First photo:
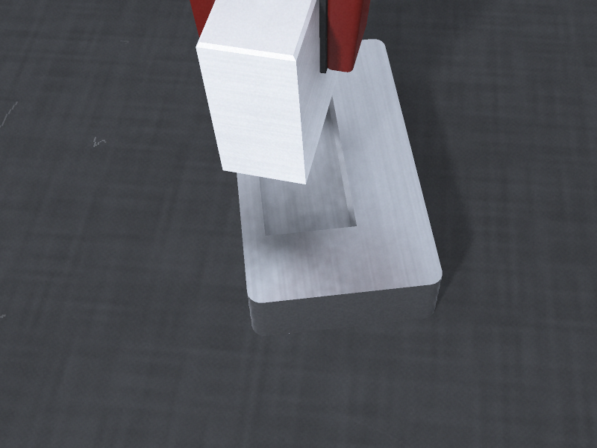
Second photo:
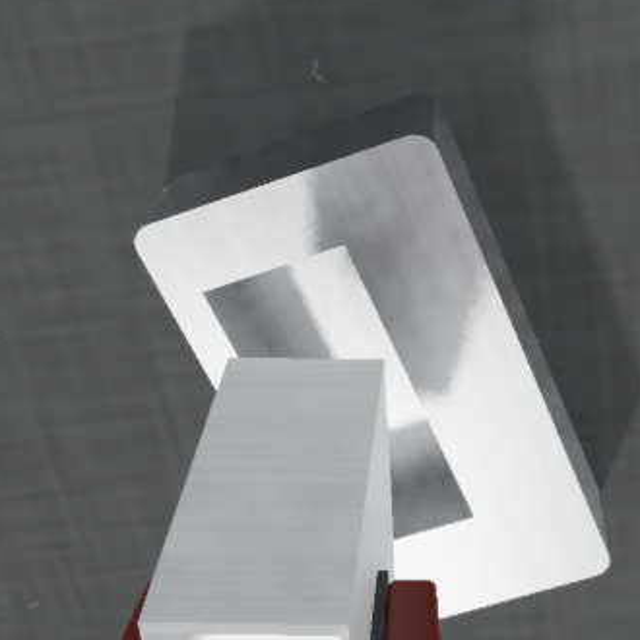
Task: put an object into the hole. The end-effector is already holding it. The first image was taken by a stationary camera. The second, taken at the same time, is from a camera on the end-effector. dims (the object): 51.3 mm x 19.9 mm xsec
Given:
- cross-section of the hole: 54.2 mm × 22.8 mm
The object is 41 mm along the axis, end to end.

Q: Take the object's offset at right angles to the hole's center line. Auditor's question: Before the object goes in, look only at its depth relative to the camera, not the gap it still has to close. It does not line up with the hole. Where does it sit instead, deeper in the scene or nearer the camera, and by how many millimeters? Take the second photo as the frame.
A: Deeper in the scene, 0.8 mm
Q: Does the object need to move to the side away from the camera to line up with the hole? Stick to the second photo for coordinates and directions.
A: No
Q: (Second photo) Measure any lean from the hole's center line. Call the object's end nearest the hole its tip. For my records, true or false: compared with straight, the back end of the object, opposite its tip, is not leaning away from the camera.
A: False
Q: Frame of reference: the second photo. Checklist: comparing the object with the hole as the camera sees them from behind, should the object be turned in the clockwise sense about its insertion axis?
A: No
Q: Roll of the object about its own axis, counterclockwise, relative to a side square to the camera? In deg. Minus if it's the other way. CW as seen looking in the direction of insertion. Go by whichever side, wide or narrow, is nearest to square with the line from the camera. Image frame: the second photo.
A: 11
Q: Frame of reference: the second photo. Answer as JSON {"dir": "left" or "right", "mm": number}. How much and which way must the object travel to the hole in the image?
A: {"dir": "right", "mm": 1.2}
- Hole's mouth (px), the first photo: (299, 148)
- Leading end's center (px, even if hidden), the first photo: (291, 96)
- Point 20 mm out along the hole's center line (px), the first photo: (297, 95)
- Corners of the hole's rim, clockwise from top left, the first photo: (248, 81), (328, 73), (356, 226), (265, 235)
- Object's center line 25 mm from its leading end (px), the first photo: (284, 21)
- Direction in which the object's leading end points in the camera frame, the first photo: [0.05, 0.54, 0.84]
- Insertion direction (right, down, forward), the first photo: [0.02, 0.59, 0.81]
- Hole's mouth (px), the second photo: (345, 410)
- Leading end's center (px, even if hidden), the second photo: (320, 501)
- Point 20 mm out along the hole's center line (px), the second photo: (330, 499)
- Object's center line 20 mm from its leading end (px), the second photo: (298, 623)
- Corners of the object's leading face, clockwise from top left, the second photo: (235, 358), (379, 359), (393, 624), (270, 623)
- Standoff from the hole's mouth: 19.9 mm
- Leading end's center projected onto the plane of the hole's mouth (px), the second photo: (337, 413)
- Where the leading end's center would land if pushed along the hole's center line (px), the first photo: (293, 149)
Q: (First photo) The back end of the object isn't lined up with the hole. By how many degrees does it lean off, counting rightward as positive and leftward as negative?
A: -2°
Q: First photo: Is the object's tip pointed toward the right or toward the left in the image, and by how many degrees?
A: Toward the right, 2°
